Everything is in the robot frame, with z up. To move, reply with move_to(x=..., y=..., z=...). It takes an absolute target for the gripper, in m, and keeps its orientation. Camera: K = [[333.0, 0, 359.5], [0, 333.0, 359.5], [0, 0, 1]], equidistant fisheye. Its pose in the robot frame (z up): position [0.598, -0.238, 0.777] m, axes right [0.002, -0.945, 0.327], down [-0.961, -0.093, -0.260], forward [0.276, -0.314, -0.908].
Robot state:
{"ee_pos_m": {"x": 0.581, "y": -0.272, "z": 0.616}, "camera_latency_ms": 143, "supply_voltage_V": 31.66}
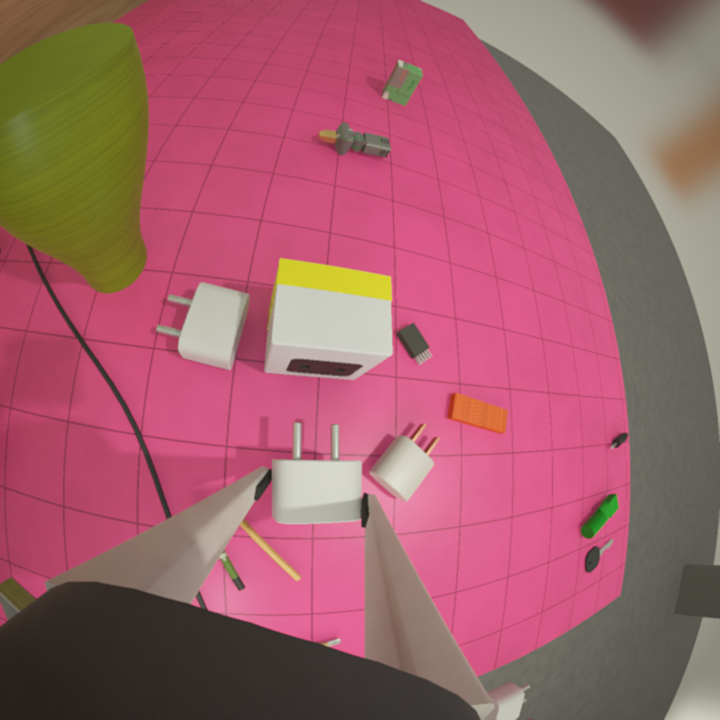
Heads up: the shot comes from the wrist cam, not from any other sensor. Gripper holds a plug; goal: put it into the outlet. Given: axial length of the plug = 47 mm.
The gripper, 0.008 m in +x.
move_to(x=0.589, y=-0.272, z=0.616)
